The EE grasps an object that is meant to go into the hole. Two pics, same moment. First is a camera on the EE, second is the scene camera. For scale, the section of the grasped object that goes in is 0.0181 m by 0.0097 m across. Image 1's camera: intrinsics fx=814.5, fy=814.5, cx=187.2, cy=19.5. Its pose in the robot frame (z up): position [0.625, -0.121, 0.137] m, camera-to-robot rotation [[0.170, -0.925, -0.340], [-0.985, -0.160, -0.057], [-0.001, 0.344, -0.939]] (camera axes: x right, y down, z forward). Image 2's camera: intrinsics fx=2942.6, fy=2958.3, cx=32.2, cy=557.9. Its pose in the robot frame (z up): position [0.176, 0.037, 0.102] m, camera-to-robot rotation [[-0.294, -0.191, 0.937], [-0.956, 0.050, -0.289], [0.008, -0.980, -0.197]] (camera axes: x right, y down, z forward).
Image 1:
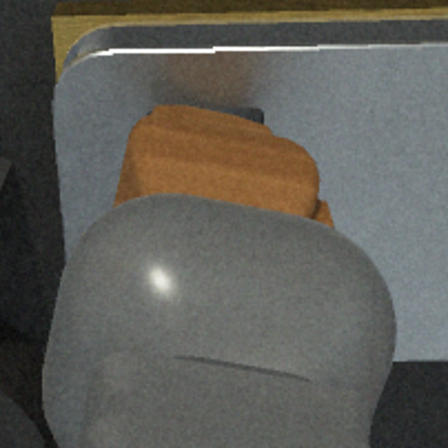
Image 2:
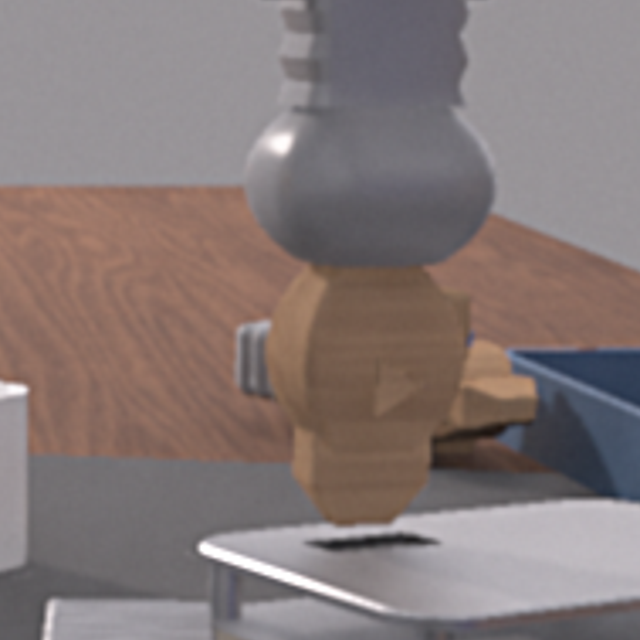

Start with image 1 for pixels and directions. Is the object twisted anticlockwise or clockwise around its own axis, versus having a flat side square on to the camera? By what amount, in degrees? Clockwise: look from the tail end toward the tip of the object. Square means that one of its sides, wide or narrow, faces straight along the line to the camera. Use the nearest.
15.0° clockwise
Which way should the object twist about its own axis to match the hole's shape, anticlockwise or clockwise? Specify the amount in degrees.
13.7° anticlockwise
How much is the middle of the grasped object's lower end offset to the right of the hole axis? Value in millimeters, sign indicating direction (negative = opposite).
0
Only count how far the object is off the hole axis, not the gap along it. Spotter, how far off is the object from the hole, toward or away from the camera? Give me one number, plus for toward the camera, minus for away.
+4 mm
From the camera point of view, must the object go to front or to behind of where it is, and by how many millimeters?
To behind, 4 mm
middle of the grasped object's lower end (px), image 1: (205, 123)
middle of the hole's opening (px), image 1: (205, 137)
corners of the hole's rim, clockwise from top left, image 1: (145, 109), (264, 107), (264, 164), (148, 167)
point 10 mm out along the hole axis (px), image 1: (206, 169)
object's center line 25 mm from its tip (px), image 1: (209, 213)
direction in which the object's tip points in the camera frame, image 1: [0.00, -0.34, 0.94]
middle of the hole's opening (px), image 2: (372, 542)
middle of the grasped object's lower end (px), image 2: (359, 523)
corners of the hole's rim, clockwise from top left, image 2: (298, 541), (405, 531), (447, 543), (338, 554)
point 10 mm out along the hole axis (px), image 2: (375, 474)
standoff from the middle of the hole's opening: 2 mm
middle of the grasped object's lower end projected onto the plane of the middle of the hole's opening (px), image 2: (358, 538)
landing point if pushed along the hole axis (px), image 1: (205, 116)
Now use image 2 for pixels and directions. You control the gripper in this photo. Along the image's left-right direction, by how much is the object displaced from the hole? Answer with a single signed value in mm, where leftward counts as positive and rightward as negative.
+2 mm
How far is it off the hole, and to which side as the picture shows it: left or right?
2 mm to the left
